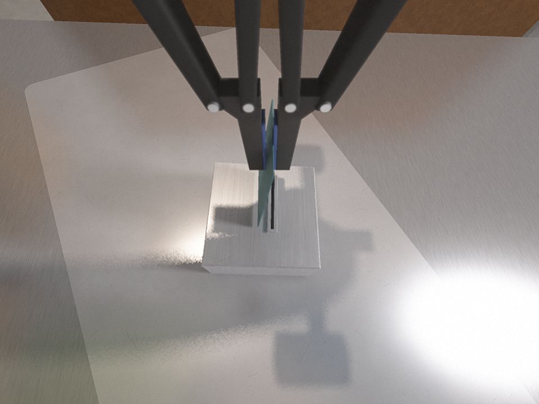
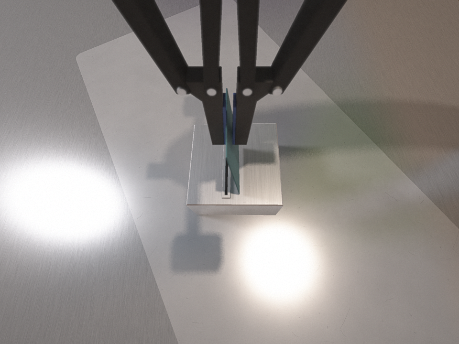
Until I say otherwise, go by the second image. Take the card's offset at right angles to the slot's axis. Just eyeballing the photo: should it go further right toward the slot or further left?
It should go further left.
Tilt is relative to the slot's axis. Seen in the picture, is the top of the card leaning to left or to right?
left
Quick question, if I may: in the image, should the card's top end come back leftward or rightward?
It should come back 4.5° rightward.
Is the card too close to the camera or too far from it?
Too close
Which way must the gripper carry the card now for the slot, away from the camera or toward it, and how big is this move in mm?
Away from the camera, 1.6 mm.
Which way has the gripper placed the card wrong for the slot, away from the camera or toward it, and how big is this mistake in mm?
Toward the camera, 1.6 mm.
